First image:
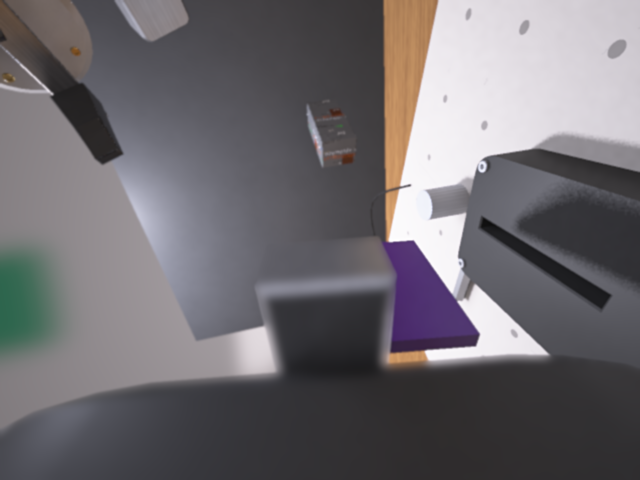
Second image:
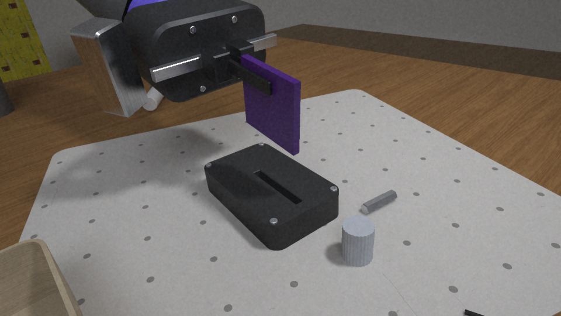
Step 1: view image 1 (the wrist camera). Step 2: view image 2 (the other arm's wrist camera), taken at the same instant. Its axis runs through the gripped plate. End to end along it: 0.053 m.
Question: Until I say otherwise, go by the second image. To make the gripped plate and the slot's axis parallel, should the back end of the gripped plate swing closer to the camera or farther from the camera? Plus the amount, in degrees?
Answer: Farther, 8°

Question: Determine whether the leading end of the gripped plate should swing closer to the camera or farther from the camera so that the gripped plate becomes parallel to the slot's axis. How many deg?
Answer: Closer, 8°

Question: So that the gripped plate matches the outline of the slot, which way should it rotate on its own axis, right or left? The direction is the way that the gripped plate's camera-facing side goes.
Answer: Left

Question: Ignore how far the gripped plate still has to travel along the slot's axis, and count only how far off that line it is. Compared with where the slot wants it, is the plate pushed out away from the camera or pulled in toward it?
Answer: Pushed out
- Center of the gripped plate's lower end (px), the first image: (438, 280)
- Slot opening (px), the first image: (528, 253)
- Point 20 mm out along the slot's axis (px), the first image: (483, 263)
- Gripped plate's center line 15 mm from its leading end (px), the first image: (398, 283)
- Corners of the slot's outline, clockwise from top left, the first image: (481, 217), (609, 295), (599, 309), (479, 228)
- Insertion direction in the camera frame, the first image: [0.98, -0.18, 0.11]
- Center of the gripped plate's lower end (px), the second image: (271, 136)
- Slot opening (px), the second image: (276, 185)
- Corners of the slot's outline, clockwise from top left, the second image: (253, 172), (259, 169), (302, 200), (295, 204)
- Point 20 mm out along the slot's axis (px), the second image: (274, 163)
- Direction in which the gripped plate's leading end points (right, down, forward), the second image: [0.01, 0.79, 0.62]
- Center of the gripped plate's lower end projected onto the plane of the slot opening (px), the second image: (275, 183)
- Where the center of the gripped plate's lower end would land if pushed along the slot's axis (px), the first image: (533, 260)

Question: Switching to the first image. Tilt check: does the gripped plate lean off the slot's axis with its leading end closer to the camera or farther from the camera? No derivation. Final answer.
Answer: Closer

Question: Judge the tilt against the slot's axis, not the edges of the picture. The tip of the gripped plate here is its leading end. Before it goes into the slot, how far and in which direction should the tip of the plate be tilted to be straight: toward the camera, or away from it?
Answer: 4° away from the camera
